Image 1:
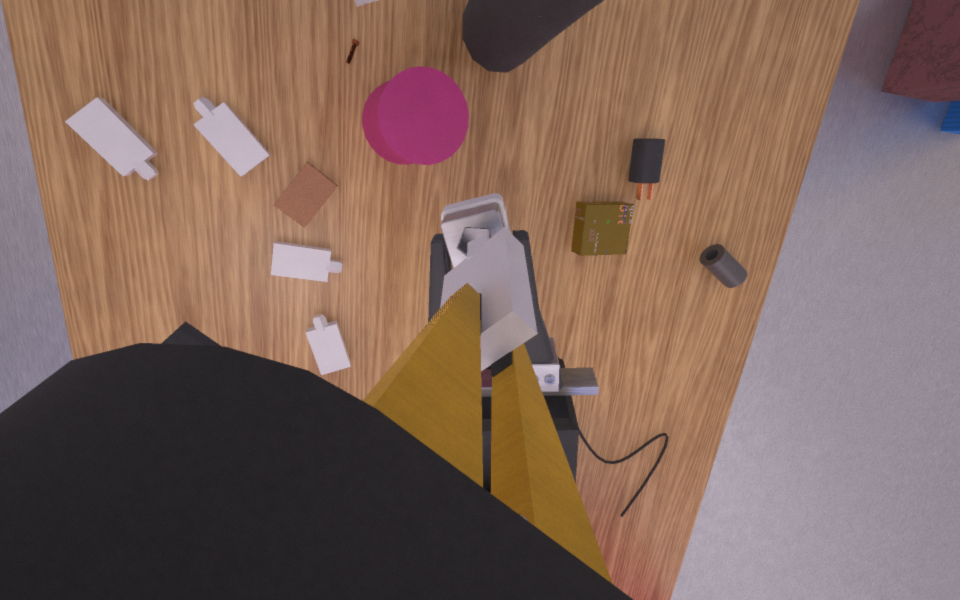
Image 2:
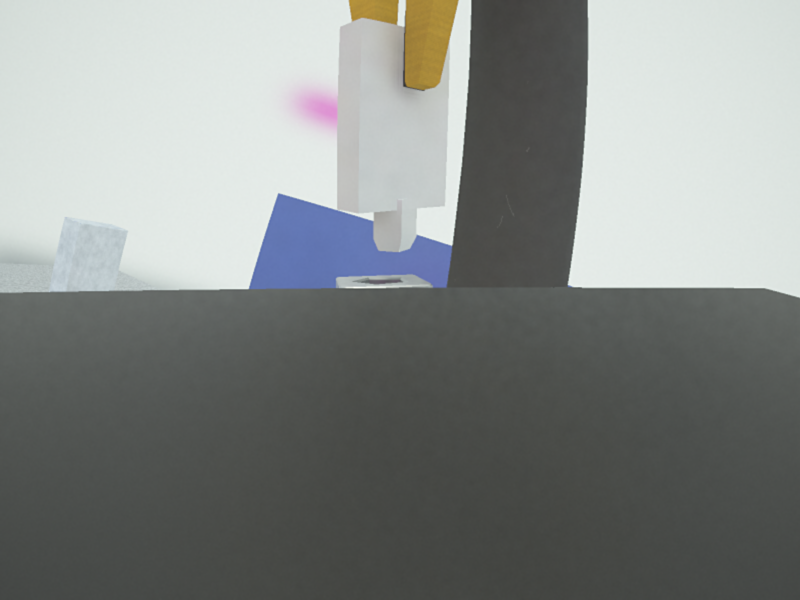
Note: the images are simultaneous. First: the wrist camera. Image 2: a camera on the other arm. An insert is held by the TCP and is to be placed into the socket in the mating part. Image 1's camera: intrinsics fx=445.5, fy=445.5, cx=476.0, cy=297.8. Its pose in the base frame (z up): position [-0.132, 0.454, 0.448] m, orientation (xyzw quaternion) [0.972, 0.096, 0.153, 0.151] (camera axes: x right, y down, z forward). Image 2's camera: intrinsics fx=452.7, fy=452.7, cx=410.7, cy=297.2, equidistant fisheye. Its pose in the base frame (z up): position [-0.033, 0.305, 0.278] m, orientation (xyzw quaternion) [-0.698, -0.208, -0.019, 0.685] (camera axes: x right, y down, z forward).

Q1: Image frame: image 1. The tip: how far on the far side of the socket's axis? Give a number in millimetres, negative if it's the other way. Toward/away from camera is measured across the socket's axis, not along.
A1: -2.6
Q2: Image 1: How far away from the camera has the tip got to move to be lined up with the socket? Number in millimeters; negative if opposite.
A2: 2.6
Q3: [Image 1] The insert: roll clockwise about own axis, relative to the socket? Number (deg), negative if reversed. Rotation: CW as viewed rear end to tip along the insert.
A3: -28.1
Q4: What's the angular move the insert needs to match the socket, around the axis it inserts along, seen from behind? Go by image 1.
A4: 28.1 degrees clockwise
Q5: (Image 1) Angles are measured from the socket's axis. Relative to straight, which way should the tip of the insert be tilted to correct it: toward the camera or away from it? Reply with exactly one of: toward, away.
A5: away
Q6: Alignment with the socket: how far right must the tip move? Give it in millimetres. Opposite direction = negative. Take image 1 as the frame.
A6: -2.9
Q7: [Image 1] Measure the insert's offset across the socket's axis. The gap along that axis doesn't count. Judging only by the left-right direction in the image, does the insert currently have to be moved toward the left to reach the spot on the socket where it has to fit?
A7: Yes
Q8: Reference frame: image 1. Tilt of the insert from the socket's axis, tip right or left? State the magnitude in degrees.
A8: 3.2 deg left
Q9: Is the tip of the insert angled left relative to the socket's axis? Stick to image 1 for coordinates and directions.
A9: Yes
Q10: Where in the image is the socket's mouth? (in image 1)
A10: x=476, y=243
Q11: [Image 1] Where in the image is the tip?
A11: x=482, y=246
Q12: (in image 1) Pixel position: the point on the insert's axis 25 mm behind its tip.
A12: x=483, y=280
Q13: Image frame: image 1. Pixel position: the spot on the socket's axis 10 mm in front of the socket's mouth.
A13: x=474, y=252
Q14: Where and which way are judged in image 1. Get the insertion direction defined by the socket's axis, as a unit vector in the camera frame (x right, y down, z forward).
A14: [0.05, -0.44, 0.90]
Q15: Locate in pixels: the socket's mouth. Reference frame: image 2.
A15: x=381, y=280
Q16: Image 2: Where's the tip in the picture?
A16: x=392, y=248
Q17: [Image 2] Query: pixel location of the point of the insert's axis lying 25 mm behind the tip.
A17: x=394, y=161
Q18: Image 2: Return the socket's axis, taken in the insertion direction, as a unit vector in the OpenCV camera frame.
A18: [0.01, 0.99, 0.17]
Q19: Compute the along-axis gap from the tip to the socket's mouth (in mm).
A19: 8.9
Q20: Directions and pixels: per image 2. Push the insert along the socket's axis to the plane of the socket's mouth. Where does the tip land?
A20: x=392, y=279
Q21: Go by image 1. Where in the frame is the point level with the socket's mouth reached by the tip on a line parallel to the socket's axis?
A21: x=483, y=238
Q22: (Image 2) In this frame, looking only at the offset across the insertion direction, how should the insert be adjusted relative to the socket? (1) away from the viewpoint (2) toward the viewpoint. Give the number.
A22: 2
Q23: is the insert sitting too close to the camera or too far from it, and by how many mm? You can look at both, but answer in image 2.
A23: too far from the camera, 1.9 mm
